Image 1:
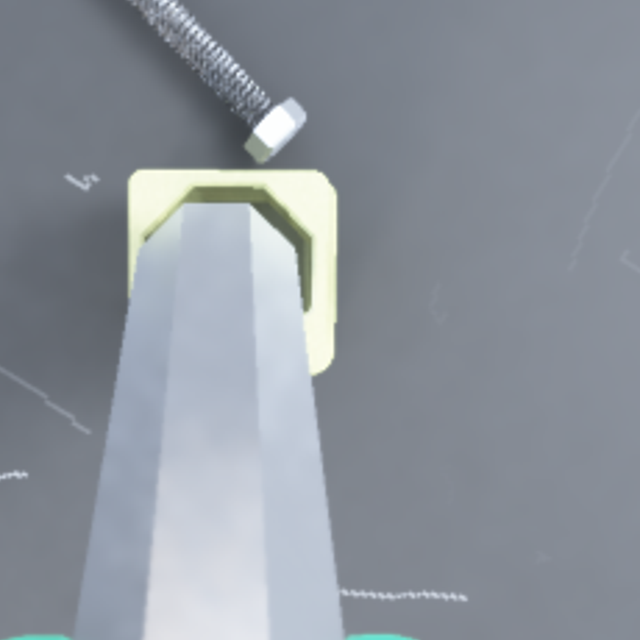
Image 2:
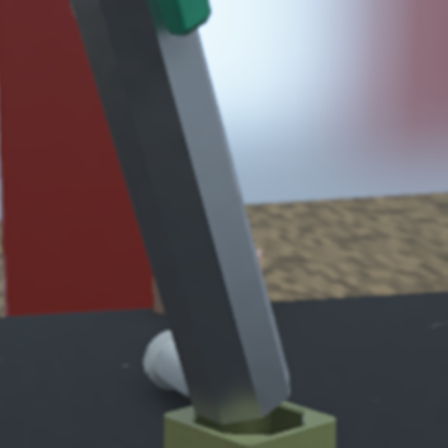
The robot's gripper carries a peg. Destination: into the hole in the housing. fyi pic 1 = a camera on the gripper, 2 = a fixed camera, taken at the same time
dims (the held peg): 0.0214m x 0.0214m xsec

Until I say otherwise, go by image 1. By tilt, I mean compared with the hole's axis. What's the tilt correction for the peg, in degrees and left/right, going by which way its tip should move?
3° right
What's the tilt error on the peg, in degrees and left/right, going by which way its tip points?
3° left
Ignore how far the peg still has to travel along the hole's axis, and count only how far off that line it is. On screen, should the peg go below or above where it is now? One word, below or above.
above
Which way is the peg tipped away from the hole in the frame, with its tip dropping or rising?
rising
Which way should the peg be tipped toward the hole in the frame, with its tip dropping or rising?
dropping
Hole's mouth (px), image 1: (228, 272)
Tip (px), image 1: (216, 279)
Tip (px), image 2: (241, 393)
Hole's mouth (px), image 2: (248, 416)
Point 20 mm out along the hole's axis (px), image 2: (249, 333)
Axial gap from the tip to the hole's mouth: 5.5 mm
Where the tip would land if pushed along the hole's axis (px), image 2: (241, 416)
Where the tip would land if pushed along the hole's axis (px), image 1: (219, 280)
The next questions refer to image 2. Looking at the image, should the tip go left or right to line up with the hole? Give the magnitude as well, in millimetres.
1.6 mm right
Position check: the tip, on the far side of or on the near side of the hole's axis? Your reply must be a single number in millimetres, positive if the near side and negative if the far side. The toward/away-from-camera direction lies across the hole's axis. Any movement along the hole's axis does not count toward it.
-0.1
